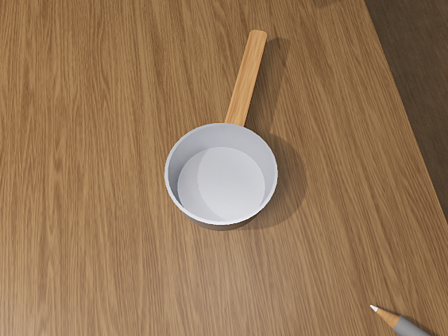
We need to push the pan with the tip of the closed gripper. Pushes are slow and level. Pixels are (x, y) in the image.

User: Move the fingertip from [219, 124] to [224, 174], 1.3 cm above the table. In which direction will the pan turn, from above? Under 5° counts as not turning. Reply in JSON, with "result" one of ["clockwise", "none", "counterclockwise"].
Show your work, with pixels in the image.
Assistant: In the image, it goes mostly down.
The center of mass is at [224, 169].
The push's line passes through the center of mass.
Pushing down, through the center of mass, slides it with almost no turn.
Answer: {"result": "none"}
